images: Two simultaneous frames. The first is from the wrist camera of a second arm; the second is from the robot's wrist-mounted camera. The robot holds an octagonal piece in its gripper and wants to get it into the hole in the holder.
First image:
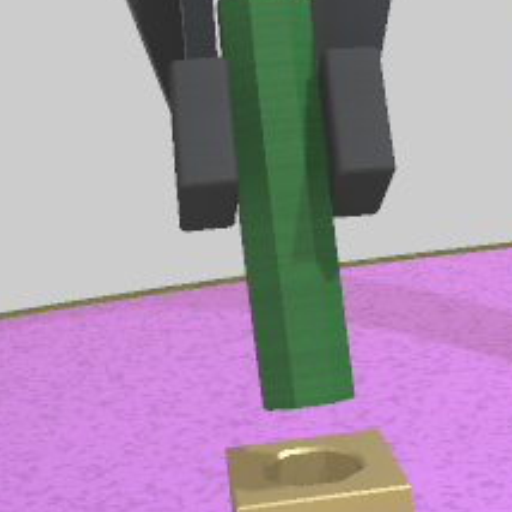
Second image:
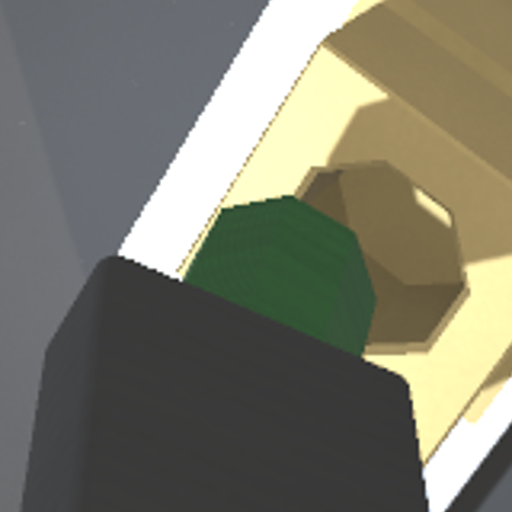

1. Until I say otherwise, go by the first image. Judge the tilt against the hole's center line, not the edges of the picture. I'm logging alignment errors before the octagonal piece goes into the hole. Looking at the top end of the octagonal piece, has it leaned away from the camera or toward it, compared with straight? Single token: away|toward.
away
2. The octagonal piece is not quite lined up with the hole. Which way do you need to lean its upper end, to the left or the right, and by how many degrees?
To the right, 2.8°
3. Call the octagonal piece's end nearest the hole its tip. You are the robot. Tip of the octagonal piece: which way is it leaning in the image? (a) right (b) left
a
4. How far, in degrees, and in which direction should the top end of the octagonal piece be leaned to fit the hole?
2.8° to the right
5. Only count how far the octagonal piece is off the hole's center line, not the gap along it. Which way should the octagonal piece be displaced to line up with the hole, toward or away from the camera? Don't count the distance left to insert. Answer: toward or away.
away
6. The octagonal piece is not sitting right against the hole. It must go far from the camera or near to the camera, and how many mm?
Far from the camera, by 4 mm.
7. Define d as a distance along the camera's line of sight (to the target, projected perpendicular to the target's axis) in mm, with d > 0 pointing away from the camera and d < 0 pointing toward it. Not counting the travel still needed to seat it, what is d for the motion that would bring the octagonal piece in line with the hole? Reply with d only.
4
